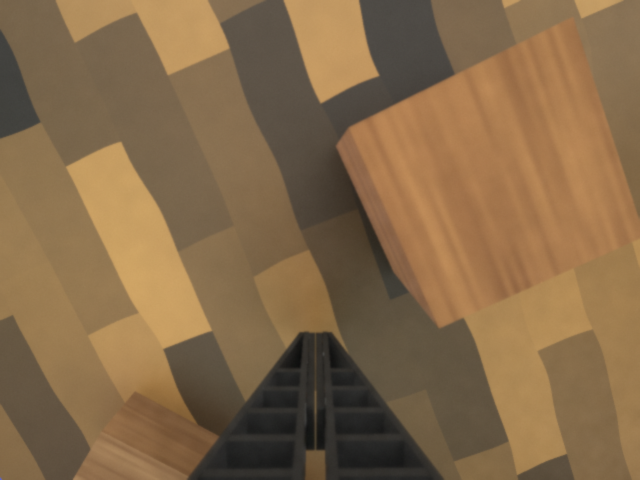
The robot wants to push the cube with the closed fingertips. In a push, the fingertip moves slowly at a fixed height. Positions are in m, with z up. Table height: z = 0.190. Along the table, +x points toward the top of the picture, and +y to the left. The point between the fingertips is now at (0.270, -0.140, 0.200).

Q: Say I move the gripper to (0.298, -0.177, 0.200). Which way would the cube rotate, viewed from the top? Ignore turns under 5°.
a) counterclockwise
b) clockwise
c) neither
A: a

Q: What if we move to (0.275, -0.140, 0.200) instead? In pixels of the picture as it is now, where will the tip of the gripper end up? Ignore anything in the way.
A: (315, 333)
